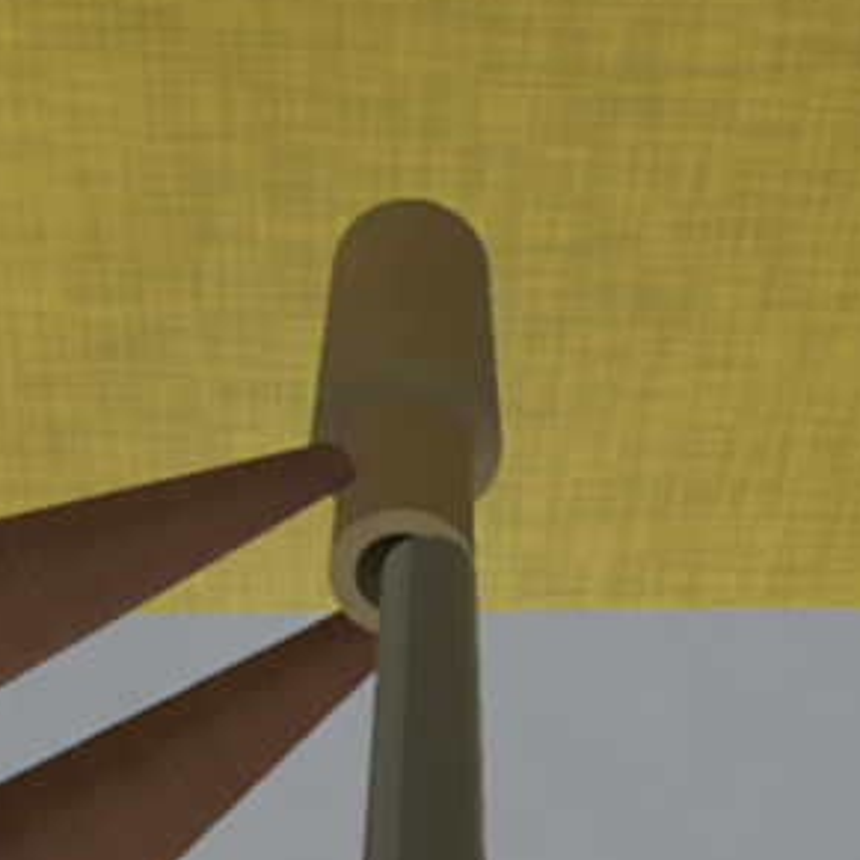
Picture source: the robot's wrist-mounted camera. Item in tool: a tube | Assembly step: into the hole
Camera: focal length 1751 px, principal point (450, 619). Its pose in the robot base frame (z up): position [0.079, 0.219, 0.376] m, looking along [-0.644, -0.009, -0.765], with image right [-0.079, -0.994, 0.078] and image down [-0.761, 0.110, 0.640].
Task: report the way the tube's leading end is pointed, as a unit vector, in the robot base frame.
[-0.18, -0.06, -0.98]

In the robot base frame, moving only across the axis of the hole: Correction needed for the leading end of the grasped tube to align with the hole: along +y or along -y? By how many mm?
+y, 4 mm

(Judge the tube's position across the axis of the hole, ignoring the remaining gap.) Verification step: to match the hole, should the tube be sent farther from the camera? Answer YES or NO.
YES

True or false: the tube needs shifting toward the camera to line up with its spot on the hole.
False

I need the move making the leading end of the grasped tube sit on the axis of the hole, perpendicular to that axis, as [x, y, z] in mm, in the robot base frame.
[-11.4, 4.5, 1.3]

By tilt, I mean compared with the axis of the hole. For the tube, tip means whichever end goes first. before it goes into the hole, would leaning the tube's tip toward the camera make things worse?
no

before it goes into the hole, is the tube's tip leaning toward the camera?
no

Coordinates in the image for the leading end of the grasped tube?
(429, 577)

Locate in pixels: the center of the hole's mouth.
(402, 574)

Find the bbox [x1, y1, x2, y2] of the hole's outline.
[354, 532, 450, 615]

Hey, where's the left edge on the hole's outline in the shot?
(354, 573)

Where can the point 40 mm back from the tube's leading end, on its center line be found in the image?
(425, 792)

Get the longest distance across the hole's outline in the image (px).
97 px

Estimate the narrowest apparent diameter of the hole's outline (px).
82 px

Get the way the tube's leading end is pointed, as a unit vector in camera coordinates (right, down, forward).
[0.00, -0.50, 0.87]

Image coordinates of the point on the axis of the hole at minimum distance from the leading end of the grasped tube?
(399, 667)

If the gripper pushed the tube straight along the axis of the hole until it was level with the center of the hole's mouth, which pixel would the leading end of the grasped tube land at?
(430, 489)
